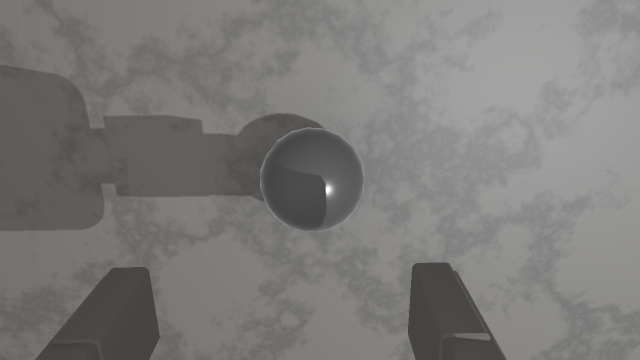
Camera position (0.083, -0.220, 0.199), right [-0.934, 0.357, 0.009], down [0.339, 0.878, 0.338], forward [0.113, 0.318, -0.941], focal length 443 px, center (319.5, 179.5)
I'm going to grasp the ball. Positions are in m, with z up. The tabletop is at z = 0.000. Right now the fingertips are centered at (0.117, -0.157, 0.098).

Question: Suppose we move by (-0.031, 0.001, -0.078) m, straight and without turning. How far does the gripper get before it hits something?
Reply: About 0.069 m

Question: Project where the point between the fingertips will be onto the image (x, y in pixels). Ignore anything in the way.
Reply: (363, 173)

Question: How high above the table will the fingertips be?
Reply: 0.020 m

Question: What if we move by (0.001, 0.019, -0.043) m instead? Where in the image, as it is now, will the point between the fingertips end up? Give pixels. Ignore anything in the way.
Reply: (306, 274)

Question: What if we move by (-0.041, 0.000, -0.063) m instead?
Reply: (390, 173)

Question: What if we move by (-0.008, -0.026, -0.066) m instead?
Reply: (286, 140)

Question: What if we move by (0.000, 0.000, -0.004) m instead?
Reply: (283, 293)

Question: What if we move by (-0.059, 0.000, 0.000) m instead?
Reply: (499, 230)
